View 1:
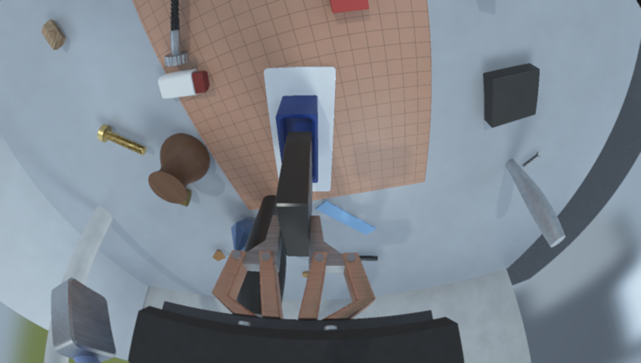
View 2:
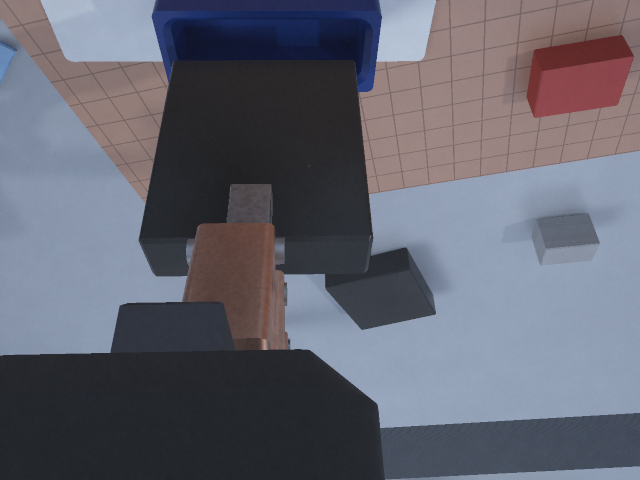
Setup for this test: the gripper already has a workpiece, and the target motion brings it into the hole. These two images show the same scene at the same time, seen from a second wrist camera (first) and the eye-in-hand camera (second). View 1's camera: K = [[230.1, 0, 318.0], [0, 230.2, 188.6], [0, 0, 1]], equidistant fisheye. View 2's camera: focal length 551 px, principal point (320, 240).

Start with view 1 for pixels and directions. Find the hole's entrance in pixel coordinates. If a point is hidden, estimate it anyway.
(298, 152)

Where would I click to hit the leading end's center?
(301, 161)

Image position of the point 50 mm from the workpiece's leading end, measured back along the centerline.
(296, 217)

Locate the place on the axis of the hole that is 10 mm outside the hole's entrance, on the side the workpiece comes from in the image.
(297, 161)

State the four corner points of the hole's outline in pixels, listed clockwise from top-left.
(281, 119), (312, 119), (313, 179), (288, 179)

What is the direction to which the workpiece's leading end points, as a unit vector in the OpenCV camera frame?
[0.00, -0.72, 0.69]

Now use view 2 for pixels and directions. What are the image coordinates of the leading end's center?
(265, 80)

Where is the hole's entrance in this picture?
(270, 54)

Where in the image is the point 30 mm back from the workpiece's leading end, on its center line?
(262, 156)

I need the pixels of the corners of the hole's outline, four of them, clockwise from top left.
(167, 23), (367, 23), (361, 82), (181, 82)

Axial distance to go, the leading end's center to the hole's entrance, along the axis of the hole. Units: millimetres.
9.0 mm

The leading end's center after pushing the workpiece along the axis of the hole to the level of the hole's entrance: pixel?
(266, 60)

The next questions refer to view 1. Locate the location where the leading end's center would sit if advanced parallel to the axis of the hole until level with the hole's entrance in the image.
(301, 153)

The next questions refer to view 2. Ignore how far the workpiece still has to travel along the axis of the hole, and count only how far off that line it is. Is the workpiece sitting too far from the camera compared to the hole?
Yes

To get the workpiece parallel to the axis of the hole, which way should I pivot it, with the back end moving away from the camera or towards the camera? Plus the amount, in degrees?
Away, 0.1°

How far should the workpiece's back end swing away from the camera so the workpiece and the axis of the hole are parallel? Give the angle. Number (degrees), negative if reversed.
0.1

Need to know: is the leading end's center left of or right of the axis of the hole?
Left

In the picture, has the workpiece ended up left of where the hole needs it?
Yes
